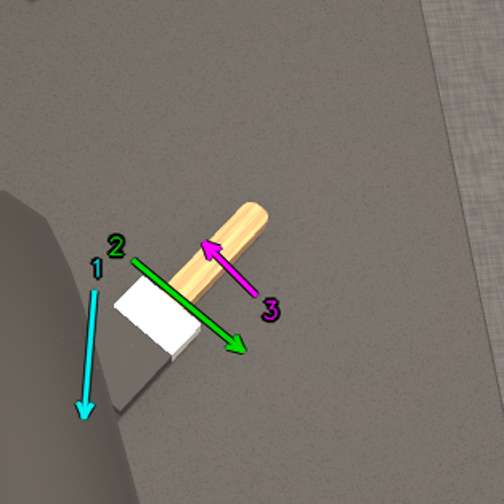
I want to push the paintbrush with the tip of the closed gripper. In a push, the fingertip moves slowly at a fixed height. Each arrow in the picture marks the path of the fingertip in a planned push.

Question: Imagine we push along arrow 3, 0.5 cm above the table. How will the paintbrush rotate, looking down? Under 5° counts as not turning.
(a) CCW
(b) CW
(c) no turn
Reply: a
